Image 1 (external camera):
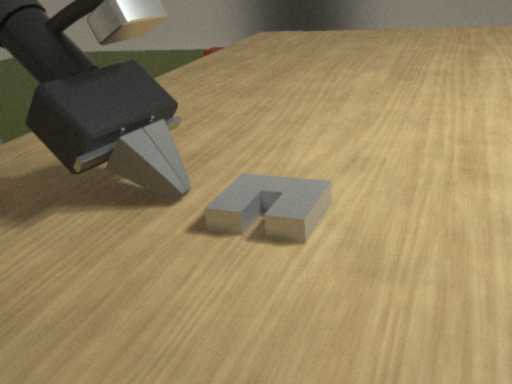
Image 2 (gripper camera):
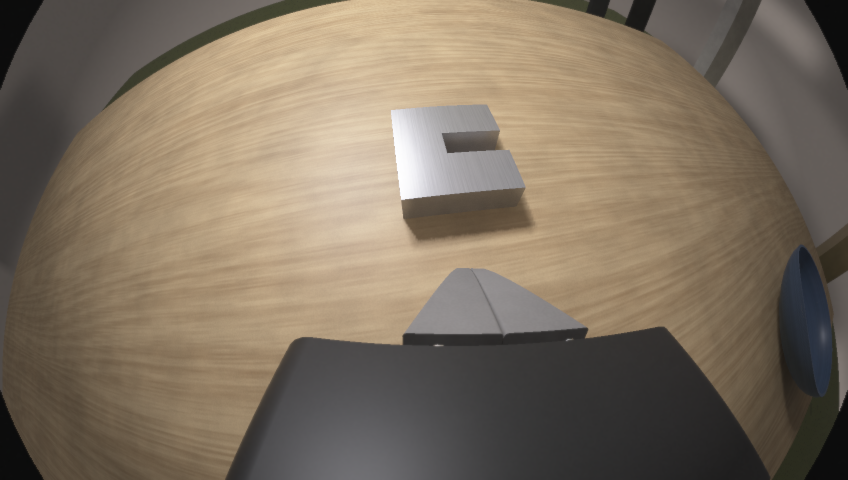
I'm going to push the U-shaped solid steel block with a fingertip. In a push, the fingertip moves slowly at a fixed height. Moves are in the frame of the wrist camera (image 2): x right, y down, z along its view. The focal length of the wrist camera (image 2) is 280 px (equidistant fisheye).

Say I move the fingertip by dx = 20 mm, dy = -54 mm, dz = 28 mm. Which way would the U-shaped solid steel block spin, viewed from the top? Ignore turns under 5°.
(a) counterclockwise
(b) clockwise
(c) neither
a
